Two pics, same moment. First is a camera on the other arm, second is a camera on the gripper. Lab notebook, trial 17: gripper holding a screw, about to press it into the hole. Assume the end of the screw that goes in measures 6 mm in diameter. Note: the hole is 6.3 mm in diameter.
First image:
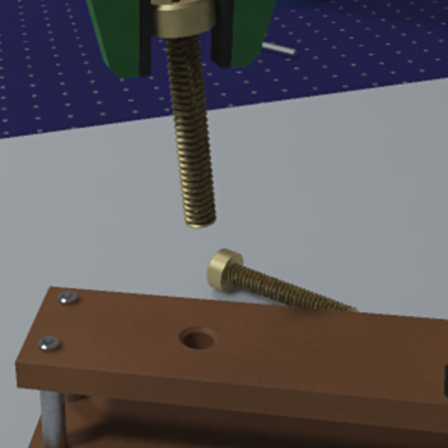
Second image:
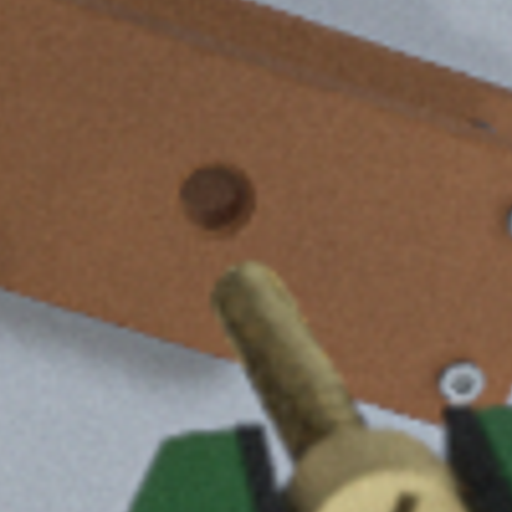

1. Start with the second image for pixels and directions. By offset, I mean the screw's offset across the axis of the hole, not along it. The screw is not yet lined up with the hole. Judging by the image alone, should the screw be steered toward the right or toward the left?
Toward the left
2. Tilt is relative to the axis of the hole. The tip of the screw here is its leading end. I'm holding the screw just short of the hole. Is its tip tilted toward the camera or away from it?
Toward the camera.
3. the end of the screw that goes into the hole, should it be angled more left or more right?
right
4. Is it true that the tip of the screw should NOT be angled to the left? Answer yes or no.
yes
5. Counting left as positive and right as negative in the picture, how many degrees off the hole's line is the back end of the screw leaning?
-6°
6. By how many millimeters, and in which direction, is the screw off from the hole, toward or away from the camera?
0.6 mm toward the camera
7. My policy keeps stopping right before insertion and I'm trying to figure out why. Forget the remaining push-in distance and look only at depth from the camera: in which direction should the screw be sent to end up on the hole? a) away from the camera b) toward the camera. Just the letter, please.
a
